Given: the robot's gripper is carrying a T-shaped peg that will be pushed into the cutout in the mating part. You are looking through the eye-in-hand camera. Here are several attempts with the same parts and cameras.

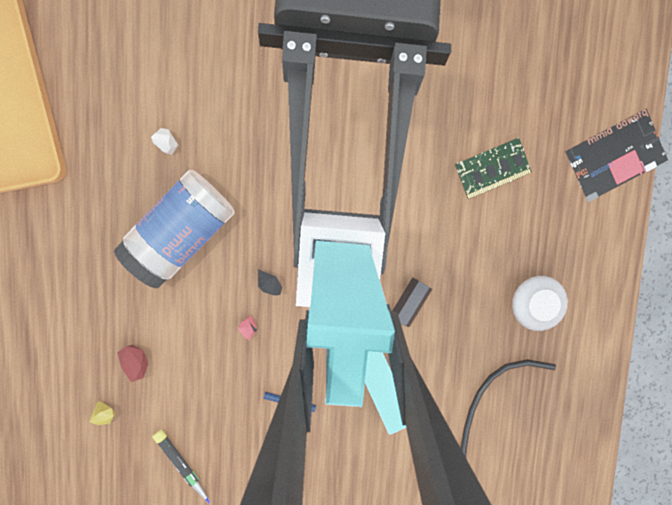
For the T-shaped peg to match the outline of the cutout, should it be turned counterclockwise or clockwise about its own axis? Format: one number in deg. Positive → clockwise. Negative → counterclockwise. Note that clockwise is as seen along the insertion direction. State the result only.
0
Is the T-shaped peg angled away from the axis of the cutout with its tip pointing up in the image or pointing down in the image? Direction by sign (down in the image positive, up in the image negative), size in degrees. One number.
0
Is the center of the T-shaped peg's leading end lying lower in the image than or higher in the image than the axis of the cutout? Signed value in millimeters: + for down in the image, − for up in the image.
-1.3
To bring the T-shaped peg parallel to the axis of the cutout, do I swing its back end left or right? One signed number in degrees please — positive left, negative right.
0
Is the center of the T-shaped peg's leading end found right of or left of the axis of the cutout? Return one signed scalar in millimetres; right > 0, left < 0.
0.3
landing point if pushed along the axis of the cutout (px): (340, 267)
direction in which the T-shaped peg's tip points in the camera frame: [-0.04, -0.32, 0.95]

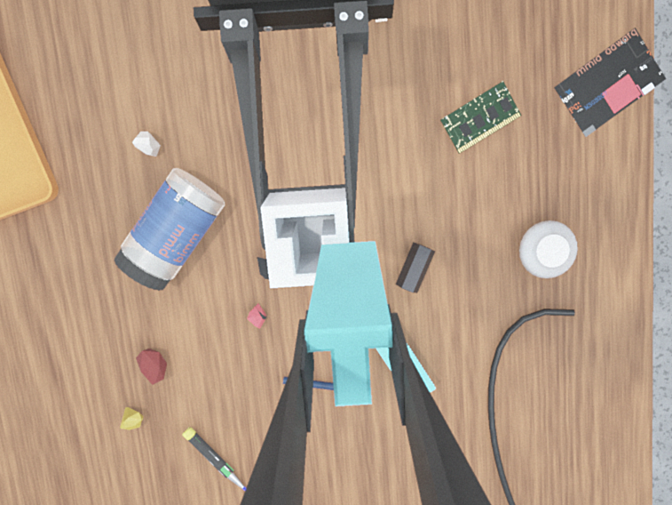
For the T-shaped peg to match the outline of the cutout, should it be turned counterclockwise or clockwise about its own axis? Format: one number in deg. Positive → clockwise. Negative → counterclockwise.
0
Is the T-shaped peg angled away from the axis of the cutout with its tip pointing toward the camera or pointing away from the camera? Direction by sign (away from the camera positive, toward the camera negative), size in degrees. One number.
2
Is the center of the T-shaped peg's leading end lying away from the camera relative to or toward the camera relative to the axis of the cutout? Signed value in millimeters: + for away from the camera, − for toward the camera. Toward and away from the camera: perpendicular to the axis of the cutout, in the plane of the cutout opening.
9.9
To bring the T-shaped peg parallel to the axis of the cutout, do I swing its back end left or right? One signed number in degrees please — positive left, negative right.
-1
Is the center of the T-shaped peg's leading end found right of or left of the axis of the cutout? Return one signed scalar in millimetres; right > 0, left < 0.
22.0
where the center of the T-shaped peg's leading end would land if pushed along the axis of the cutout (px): (350, 267)
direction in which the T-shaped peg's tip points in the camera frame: [-0.01, -0.32, 0.95]

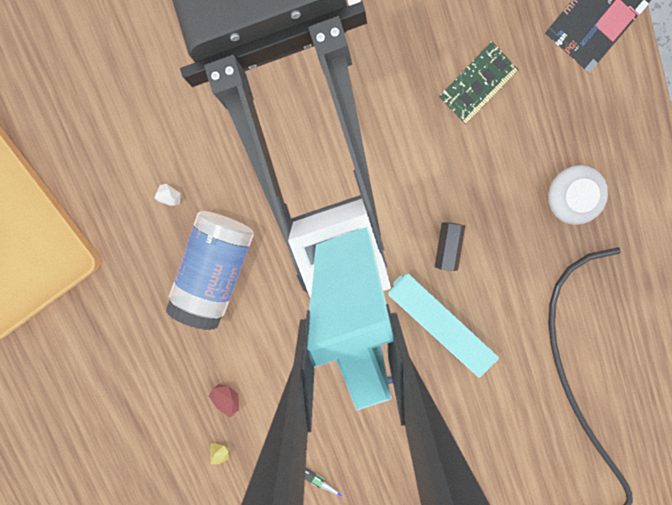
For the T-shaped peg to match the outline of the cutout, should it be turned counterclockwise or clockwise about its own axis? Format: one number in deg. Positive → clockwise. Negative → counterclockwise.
1
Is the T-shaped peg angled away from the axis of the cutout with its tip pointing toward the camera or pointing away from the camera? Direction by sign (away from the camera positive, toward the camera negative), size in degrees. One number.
0
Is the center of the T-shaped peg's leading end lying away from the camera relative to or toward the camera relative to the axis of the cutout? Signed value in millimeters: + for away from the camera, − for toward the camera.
-4.9
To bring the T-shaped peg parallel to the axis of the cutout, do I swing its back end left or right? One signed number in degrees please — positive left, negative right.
0
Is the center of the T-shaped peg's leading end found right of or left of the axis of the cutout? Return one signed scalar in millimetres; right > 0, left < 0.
5.2
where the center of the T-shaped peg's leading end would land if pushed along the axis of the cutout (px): (350, 255)
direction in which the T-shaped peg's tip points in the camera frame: [-0.03, -0.36, 0.93]
